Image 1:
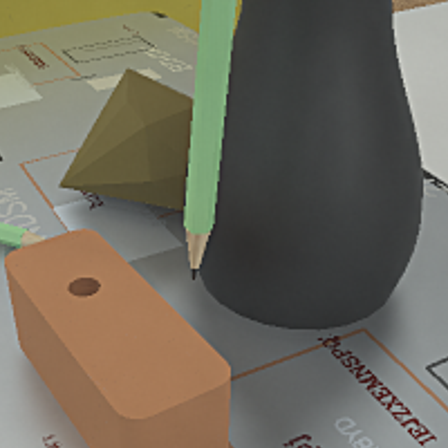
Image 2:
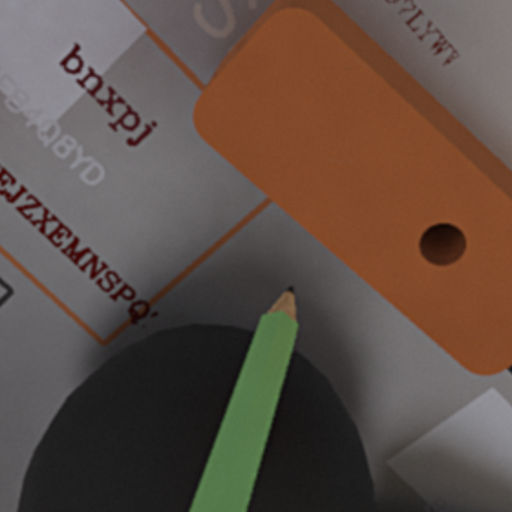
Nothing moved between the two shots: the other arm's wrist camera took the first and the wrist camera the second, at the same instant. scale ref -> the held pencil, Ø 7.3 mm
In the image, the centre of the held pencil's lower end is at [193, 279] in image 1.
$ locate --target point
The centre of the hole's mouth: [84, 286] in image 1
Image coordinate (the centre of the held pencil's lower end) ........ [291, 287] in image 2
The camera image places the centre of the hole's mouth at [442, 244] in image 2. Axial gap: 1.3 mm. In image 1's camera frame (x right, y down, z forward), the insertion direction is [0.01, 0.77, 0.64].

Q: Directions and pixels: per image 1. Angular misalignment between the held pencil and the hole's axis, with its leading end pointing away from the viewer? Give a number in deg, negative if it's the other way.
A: 1

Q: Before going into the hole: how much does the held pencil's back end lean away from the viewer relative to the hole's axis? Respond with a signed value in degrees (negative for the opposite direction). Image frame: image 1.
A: -1

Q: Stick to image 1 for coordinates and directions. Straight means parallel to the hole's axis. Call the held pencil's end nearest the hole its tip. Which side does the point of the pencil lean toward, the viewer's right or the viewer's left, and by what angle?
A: The viewer's left, 4°

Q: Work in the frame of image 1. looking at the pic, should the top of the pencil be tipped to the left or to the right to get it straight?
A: left
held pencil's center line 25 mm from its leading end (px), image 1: [201, 197]
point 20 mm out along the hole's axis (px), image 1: [77, 222]
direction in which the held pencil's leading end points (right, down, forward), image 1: [-0.07, 0.75, 0.65]
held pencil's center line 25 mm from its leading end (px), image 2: [270, 353]
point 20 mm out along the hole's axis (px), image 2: [453, 292]
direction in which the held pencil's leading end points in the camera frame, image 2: [0.17, -0.40, 0.90]
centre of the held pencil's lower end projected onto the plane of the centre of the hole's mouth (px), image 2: [291, 284]
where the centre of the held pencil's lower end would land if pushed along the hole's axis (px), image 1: [193, 283]
